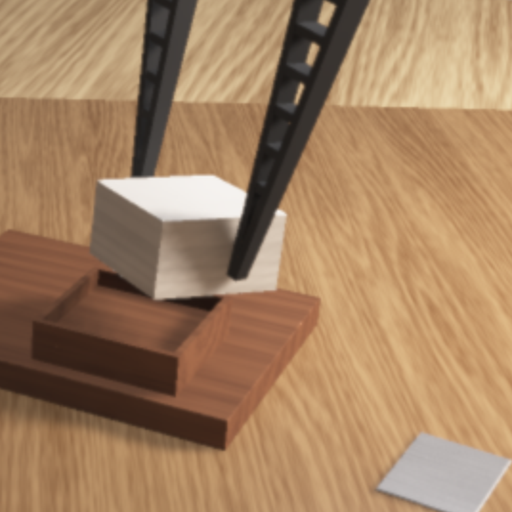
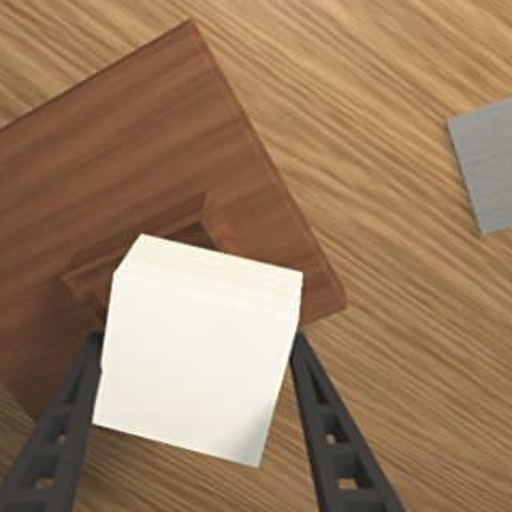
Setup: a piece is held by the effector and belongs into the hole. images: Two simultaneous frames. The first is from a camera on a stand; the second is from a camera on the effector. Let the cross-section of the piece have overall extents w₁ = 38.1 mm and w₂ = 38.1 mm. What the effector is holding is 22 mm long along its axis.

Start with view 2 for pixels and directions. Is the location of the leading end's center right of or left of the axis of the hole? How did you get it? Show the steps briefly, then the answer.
Leading end at (206, 323), hole at (172, 309)
Gap along the axis ≈ 14.5 mm
Pushed straight in, it lands at (213, 290)
Its miss has a component of 34.3 px right
Scale that way ≈ 3.81 px/mm
Offset = 34.3 / 3.81 = 9.0 mm
Answer: right
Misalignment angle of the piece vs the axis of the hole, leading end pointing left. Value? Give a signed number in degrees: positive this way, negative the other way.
-4
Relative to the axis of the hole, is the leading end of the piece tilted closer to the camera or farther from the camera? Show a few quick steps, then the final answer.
Leading end at (206, 323)
20 mm back along its center line: (190, 369)
If it were straight, that would be at (194, 377)
The difference has a component of 6.3 px closer to the camera
At about 3.65 px/mm, that's 6.3 / 3.65 = 1.7 mm
Its rear end leans asin(1.7 / 20) = 5° that way, so its leading end points farther from the camera
Answer: farther
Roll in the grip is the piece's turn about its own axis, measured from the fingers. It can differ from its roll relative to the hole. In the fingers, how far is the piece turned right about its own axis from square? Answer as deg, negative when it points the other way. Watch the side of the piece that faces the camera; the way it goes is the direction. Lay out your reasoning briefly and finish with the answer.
Across its leading end, its midline runs from (130, 304) to (283, 342)
Square in the fingers, that would run from (129, 316) to (285, 330)
So it's rolled about 10° right
Answer: 10
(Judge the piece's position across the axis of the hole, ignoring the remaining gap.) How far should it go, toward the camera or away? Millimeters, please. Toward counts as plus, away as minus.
-9.1 mm
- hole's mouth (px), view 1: (134, 308)
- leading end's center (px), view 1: (180, 271)
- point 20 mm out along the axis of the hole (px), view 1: (138, 245)
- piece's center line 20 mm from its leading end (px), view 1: (188, 203)
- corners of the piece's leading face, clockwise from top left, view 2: (141, 233), (302, 272), (266, 407), (120, 368)
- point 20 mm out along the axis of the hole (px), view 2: (158, 357)
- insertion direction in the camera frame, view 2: [0.13, -0.44, 0.89]
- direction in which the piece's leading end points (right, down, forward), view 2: [0.18, -0.35, 0.92]
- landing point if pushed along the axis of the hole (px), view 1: (176, 317)
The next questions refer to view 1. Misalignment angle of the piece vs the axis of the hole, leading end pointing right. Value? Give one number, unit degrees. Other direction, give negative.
-3
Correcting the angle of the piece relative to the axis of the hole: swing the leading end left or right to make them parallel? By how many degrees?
right, 3 deg
